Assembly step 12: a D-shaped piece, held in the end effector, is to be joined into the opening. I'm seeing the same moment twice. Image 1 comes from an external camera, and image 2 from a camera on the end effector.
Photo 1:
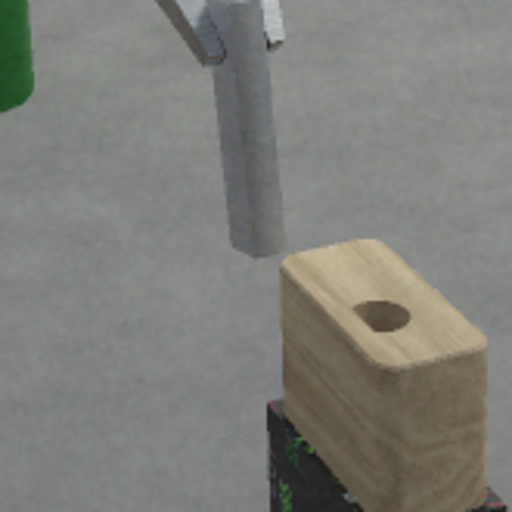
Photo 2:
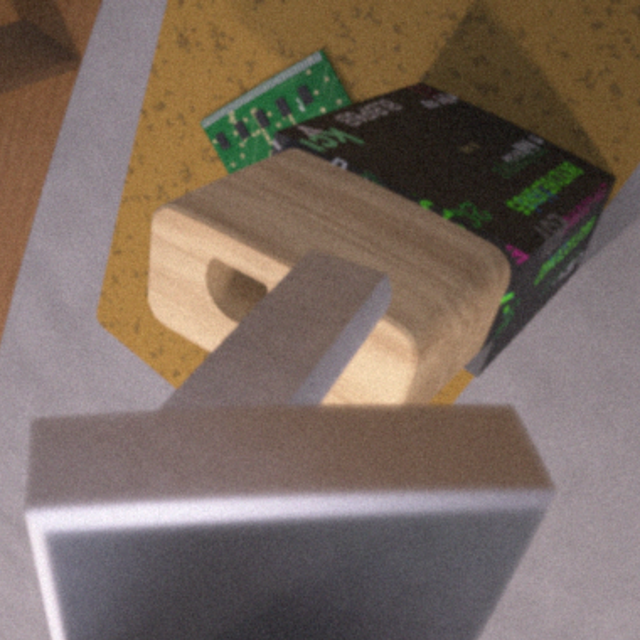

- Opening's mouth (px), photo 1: [379, 316]
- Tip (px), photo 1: [257, 248]
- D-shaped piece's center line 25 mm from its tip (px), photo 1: [249, 175]
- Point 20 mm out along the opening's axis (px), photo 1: [378, 260]
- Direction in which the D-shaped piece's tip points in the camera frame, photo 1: [0.12, 0.98, 0.14]
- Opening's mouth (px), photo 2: [236, 289]
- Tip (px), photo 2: [345, 283]
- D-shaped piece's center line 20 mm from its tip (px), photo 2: [306, 331]
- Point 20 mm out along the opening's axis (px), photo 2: [184, 321]
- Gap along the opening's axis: 13 mm
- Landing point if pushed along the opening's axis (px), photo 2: [377, 262]
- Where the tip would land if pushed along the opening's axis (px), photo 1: [258, 284]
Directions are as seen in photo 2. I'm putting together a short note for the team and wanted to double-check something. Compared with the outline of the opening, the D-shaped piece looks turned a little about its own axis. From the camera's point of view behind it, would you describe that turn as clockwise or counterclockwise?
Counterclockwise
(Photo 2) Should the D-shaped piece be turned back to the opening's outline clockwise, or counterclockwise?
clockwise
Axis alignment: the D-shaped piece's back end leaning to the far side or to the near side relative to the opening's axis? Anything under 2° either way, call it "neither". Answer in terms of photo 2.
Near side
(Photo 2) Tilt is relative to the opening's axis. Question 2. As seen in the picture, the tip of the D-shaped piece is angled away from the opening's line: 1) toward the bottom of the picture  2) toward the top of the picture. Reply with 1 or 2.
2
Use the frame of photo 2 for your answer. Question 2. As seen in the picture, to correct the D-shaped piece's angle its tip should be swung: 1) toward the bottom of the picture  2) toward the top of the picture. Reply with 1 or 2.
1
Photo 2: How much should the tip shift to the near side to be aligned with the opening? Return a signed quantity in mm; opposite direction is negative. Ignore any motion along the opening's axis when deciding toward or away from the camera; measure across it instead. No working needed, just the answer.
-42
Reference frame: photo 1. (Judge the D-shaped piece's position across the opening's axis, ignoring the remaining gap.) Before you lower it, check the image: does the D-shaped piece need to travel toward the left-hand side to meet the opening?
No
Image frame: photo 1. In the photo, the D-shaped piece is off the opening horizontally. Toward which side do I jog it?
The right side
